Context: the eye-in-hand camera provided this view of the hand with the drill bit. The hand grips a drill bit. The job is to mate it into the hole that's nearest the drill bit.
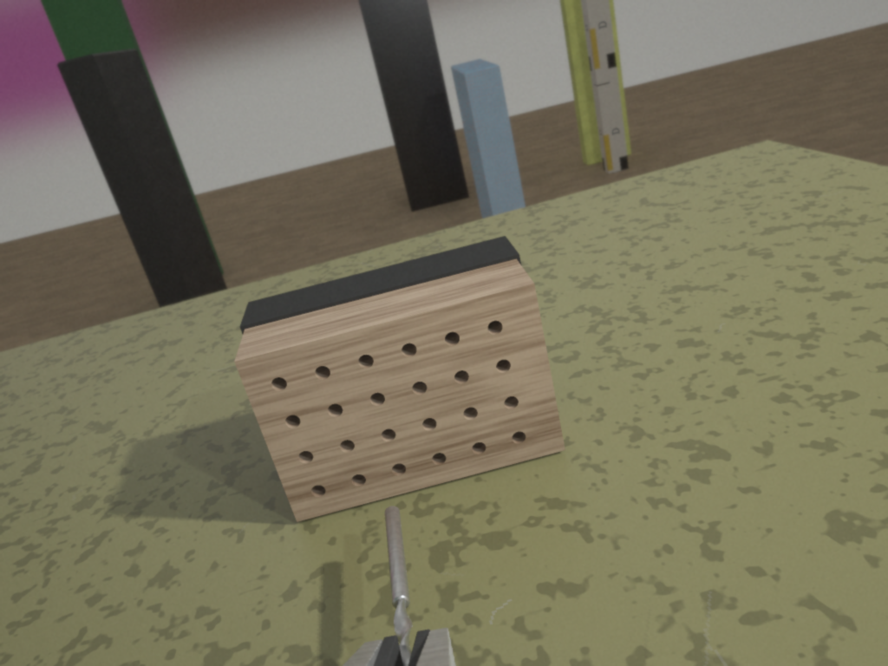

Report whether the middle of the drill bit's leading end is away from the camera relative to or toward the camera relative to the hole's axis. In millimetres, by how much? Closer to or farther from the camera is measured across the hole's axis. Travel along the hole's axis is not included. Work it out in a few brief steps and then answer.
Leading end at (392, 511), hole at (388, 435)
Gap along the axis ≈ 25.1 mm
Pushed straight in, it lands at (385, 446)
Its miss has a component of 10.4 px away from the camera
Scale that way ≈ 3.65 px/mm
Offset = 10.4 / 3.65 = 2.8 mm
=> away, 2.8 mm
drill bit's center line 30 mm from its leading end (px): (402, 622)
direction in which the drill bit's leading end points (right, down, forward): [-0.13, -0.39, 0.91]
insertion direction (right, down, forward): [-0.13, -0.39, 0.91]
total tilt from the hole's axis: 0°
